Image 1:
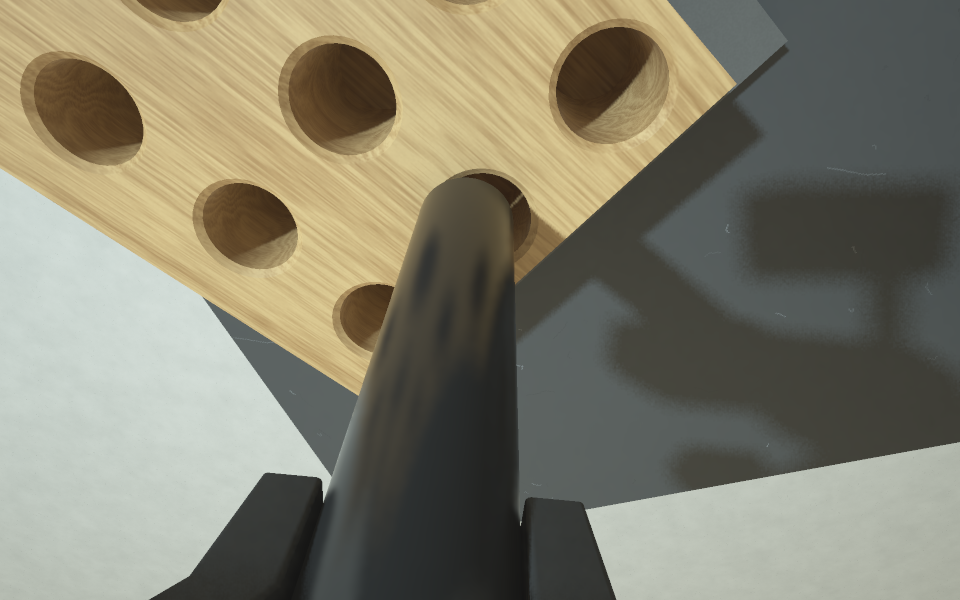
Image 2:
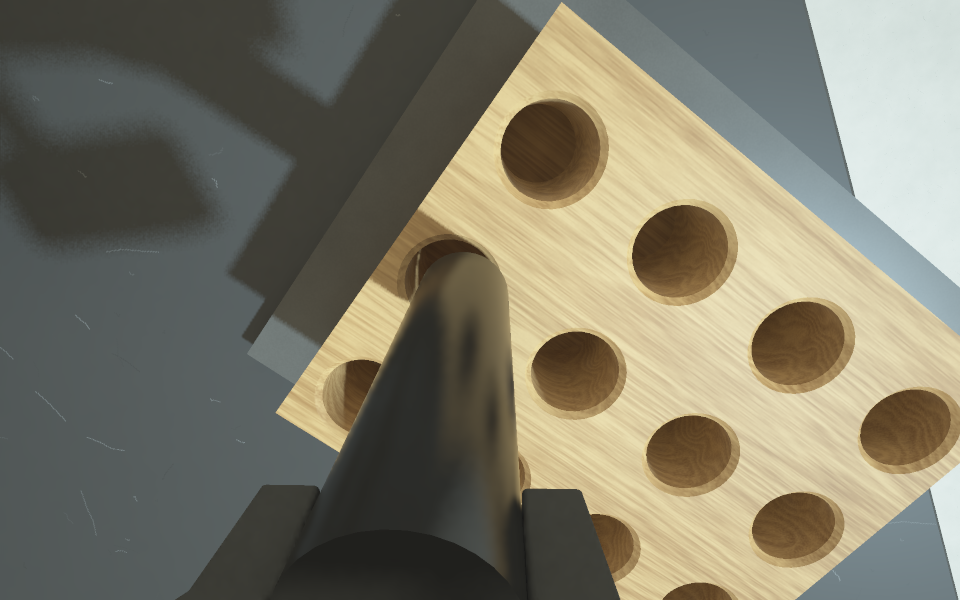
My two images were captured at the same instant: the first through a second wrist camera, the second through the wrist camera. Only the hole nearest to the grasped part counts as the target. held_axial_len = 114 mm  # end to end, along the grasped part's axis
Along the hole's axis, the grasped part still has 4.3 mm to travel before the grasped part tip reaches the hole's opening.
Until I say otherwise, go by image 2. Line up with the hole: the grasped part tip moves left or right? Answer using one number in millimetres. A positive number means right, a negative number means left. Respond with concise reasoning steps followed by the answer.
Tip at [463, 295], hole at [449, 286]
Gap along the axis ≈ 4.3 mm
Pushed straight in, it lands at [464, 291]
Its miss has a component of 15.5 px right
Scale that way ≈ 3.3 px/mm
Offset = 15.5 / 3.3 = 4.7 mm
So: -4.7
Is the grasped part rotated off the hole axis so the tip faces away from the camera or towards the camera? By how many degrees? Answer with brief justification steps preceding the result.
Tip at [463, 295]
50 mm back along its center line: [449, 367]
If it were straight, that would be at [449, 367]
The difference has a component of 0.0 px away from the camera
At about 4.35 px/mm, that's 0.0 / 4.35 = 0.0 mm
Its rear end leans asin(0.0 / 50) = 0° that way
So: 0 degrees
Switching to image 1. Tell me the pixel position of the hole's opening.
[482, 222]
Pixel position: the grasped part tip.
[466, 222]
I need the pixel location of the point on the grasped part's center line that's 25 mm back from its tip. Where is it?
[459, 266]
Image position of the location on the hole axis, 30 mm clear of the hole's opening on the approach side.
[477, 275]
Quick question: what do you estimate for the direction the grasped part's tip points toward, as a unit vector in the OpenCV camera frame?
[0.04, -0.54, 0.84]
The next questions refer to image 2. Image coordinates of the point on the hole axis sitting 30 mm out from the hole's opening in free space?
[439, 320]
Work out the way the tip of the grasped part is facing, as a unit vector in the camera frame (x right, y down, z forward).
[0.03, -0.31, 0.95]
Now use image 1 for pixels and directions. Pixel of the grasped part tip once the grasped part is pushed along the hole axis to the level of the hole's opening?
[467, 216]
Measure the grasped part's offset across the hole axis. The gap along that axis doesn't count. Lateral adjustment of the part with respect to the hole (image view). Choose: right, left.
Right
